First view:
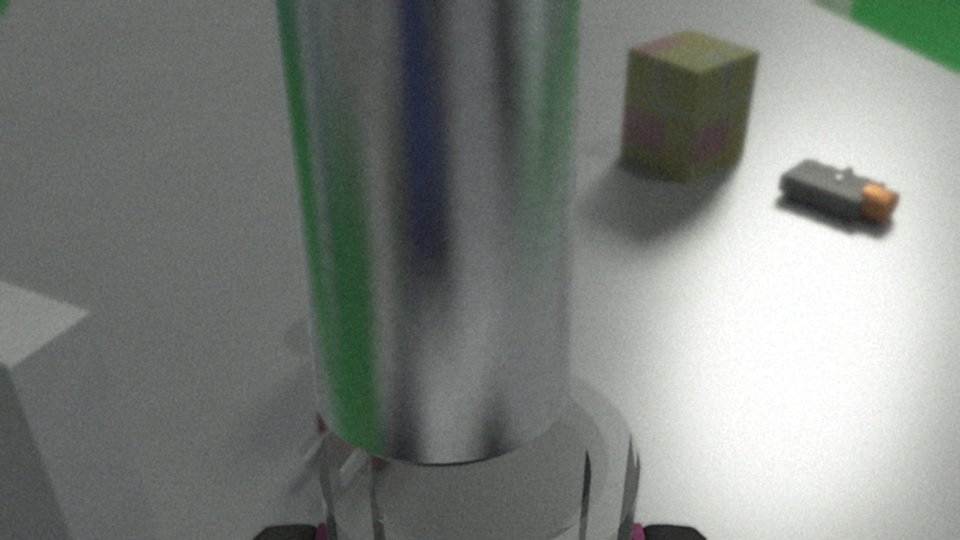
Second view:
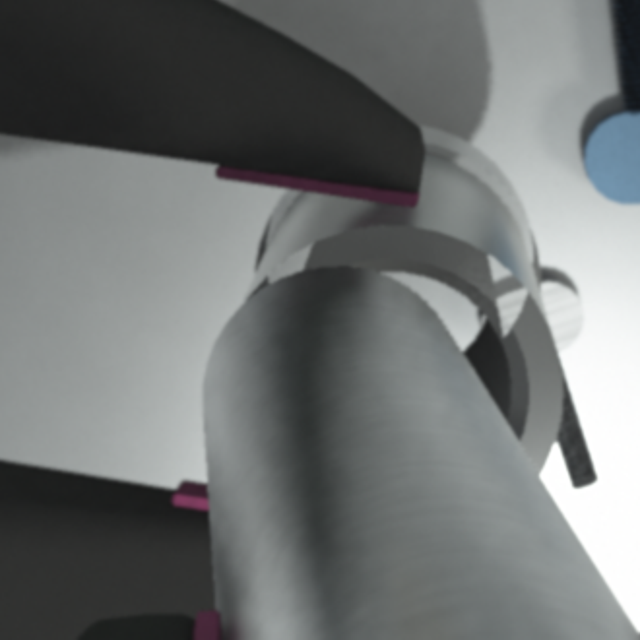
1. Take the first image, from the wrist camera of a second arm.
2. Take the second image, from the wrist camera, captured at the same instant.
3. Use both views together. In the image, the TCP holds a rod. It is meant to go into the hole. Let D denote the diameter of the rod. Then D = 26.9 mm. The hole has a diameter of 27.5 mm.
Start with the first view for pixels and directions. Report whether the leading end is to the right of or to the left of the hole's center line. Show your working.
Leading end at x=443, y=401, hole at x=479, y=452
Gap along the axis ≈ 13.8 mm
Pushed straight in, it lands at x=446, y=491
Its miss has a component of 33.7 px to the left
Scale that way ≈ 8.38 px/mm
Offset = 33.7 / 8.38 = 4.0 mm
Answer: left
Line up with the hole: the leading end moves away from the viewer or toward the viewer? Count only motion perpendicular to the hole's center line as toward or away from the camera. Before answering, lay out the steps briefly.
The first view: leading end at x=443, y=401, hole at x=479, y=452
The second view: leading end at x=332, y=388, hole at x=390, y=395
Let g be the gap along the axis, d the offset away from the first view's camera, and s the offset to the right in the first view
s ≈ -4.0 mm
In the first view it looks 5.3 mm out along the axis: 0.72 g + 0.7 d + 0.02 s = 5.3
In the second view it looks -6.2 mm across the axis (right is positive): 1.0 d - 0.05 s = -6.2
Solving: g = 13.7 mm, d = -6.4 mm
Answer: away
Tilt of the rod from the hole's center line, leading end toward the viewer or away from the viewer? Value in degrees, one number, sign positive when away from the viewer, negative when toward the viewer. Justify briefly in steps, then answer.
If it were straight, the rod would be seen about 49° from end-on
It's seen about 57° from end-on
Its back end leans 57 - 49 = 8° away from the viewer, so its leading end points toward the viewer
Answer: -8
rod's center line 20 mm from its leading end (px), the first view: x=437, y=230
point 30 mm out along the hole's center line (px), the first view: x=479, y=242
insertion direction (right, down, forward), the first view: [0.00, 0.84, 0.54]
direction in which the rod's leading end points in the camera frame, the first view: [0.01, 0.91, 0.42]
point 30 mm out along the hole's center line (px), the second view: x=385, y=482
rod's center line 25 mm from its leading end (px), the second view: x=357, y=464
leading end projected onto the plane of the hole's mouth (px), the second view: x=338, y=354
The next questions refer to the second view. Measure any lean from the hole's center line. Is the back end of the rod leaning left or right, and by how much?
Right, 8°
